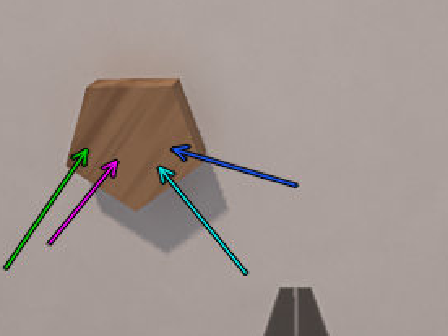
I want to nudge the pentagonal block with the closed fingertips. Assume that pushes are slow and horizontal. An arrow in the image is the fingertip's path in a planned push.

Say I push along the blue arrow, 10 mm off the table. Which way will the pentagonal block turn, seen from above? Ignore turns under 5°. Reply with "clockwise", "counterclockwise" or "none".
none
